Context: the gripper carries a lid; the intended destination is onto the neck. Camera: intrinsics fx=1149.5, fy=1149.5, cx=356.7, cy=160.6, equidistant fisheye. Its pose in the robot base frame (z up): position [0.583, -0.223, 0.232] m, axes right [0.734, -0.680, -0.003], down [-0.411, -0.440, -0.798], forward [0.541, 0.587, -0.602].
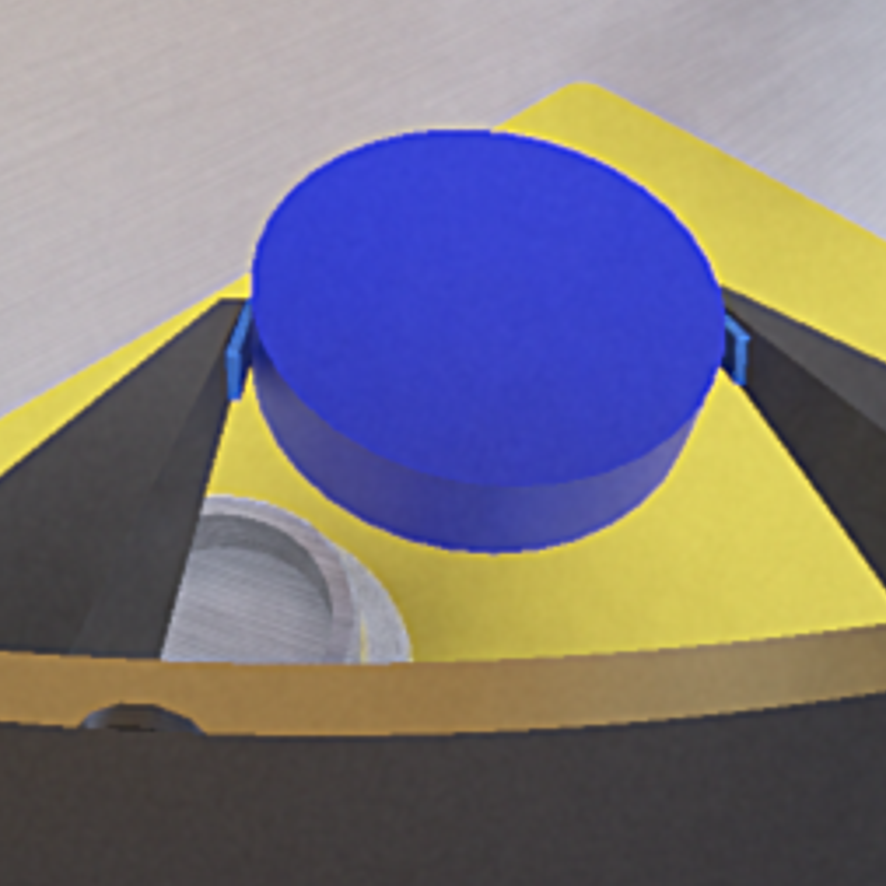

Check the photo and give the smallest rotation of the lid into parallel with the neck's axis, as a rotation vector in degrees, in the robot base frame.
[-4, -4, 0]
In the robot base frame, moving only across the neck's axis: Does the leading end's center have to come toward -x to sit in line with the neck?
yes
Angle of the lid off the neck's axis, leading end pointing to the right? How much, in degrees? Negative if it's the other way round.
-5
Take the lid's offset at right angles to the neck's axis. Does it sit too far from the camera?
Yes.
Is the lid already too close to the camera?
No
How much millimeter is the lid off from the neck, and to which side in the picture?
31.8 mm to the right
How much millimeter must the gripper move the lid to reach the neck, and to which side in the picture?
31.8 mm to the left
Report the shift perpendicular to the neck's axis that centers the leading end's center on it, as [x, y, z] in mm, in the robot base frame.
[-26.2, 18.1, -1.1]
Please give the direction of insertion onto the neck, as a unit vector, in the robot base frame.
[0.06, 0.03, -1.00]
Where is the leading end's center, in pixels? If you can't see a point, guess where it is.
[476, 360]
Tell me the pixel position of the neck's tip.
[211, 614]
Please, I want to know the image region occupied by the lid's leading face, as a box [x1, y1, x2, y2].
[251, 206, 693, 555]
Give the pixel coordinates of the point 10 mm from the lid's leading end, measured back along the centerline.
[491, 291]
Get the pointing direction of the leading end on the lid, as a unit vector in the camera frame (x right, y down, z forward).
[-0.06, 0.75, 0.66]
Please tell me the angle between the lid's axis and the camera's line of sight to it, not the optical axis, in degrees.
40°
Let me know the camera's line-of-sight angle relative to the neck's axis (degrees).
28°
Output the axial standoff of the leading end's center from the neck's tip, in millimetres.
45.8 mm
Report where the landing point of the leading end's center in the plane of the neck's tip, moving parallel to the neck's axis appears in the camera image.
[457, 581]
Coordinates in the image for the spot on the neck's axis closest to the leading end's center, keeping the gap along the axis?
[150, 401]
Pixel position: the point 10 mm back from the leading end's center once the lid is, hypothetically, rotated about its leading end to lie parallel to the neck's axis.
[481, 291]
